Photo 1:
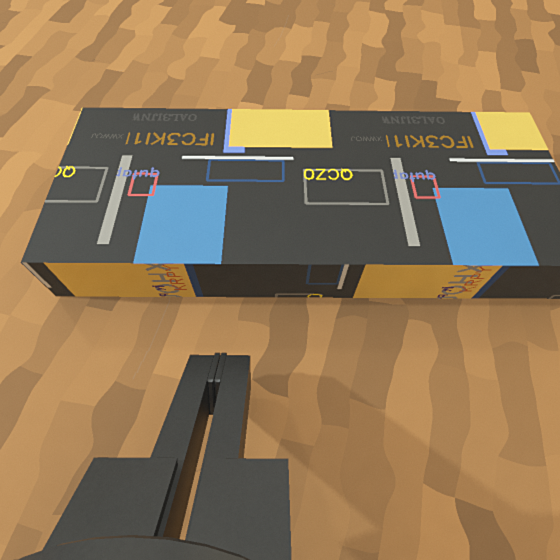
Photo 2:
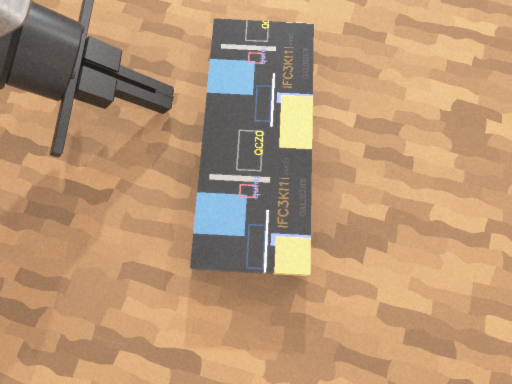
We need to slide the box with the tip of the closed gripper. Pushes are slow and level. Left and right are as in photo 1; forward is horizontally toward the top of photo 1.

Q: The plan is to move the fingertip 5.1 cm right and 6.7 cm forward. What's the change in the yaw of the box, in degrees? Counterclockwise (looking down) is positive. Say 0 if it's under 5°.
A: 13

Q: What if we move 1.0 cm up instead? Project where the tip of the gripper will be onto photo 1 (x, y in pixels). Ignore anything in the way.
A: (218, 358)
